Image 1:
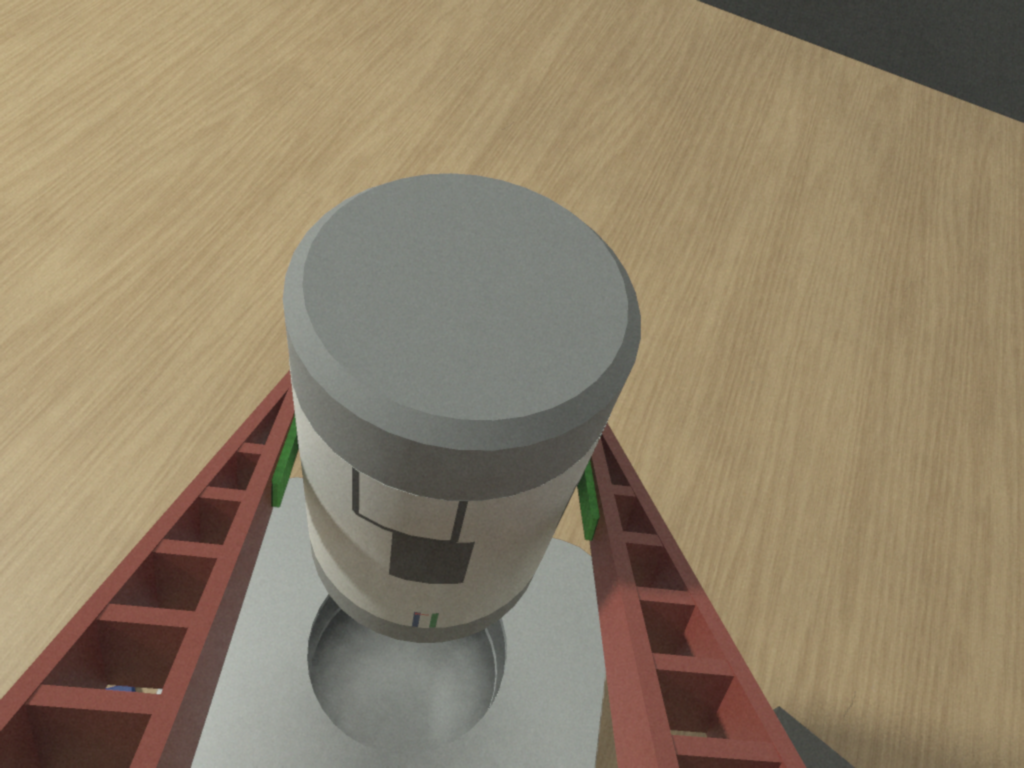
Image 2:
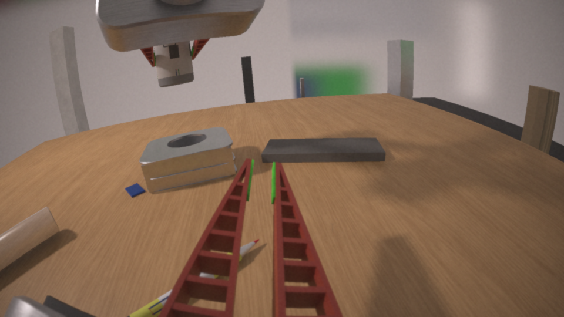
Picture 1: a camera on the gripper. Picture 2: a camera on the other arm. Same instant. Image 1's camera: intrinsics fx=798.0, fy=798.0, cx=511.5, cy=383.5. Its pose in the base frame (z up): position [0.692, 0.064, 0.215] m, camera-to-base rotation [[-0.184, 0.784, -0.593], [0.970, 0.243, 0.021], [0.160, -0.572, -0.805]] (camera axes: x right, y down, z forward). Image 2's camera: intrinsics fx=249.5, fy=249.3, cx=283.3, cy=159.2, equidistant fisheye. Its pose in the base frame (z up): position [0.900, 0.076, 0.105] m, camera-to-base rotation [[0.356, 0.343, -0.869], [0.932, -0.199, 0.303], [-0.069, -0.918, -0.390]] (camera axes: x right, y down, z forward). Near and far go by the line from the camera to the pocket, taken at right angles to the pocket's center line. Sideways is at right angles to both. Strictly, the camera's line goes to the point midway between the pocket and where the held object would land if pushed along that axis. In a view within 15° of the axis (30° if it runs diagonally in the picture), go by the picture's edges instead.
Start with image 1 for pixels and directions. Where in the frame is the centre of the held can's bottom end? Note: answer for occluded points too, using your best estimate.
[427, 532]
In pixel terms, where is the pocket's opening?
[409, 646]
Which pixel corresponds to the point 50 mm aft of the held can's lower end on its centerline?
[459, 347]
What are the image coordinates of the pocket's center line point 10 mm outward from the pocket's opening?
[411, 632]
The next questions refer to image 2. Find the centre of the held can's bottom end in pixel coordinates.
[176, 84]
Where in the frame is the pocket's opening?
[186, 140]
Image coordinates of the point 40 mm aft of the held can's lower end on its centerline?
[172, 46]
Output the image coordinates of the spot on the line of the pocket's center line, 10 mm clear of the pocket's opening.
[185, 131]
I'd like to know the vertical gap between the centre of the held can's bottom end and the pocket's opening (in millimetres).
61 mm
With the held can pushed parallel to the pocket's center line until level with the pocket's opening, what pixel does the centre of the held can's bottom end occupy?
[186, 140]
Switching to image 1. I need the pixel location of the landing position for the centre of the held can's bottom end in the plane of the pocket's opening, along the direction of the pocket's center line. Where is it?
[407, 646]
